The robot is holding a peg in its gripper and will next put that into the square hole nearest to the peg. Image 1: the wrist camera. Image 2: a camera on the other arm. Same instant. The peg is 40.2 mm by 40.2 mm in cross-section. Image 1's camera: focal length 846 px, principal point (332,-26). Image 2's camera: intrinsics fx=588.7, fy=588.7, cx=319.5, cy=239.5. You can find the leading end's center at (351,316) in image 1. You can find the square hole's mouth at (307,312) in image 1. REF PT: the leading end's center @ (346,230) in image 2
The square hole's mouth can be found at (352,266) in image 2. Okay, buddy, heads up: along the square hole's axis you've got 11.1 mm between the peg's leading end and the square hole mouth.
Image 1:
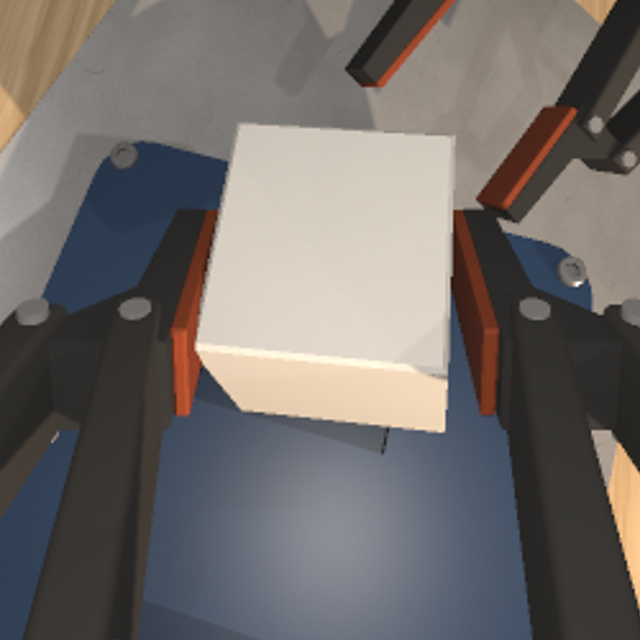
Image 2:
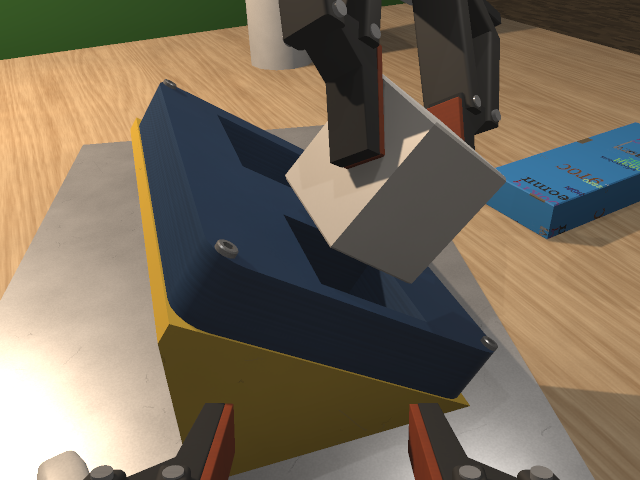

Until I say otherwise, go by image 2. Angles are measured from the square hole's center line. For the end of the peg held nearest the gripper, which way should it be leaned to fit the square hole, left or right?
left

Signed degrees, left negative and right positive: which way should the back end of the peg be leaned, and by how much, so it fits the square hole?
-7°

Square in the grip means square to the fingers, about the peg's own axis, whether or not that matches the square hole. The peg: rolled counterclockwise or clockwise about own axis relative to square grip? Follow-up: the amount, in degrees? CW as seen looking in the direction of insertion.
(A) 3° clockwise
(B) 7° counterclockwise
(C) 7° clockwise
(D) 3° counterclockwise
C

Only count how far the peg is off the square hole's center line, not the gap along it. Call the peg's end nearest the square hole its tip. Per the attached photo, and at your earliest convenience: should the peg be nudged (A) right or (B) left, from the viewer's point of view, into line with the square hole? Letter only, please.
A

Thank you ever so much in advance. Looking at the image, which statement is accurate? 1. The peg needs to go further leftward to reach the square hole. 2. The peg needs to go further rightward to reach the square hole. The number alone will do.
2

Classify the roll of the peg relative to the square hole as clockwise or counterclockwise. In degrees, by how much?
8° counterclockwise

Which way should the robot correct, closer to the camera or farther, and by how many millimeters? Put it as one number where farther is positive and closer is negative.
+5.4 mm

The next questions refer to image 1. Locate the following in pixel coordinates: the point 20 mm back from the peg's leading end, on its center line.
(344,285)

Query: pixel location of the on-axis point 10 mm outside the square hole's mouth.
(306,302)

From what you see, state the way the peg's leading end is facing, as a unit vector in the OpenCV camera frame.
[0.09, 0.61, 0.78]

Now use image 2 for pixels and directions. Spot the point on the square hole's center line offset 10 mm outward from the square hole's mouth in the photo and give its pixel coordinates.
(367,243)

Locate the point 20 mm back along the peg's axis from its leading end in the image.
(384,186)

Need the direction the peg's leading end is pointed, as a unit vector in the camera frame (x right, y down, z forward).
[-0.61, 0.73, 0.29]

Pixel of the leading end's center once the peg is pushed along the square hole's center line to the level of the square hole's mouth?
(329,256)

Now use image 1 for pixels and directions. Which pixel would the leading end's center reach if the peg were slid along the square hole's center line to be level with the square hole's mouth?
(351,327)

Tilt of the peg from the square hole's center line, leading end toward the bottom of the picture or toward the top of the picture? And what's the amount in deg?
5° down
